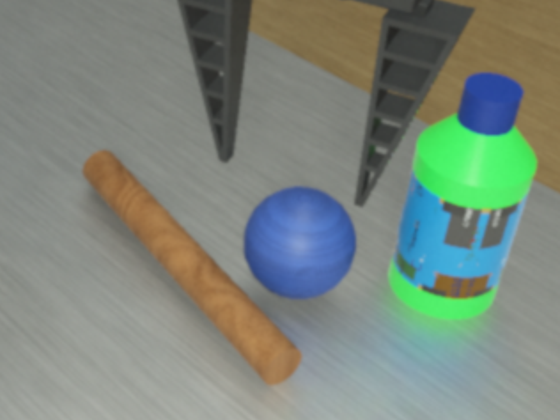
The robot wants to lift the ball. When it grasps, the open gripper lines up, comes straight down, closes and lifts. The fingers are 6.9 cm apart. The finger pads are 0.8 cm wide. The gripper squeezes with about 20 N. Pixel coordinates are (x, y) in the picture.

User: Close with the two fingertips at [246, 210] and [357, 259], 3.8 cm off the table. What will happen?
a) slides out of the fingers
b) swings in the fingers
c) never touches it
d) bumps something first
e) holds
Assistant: e
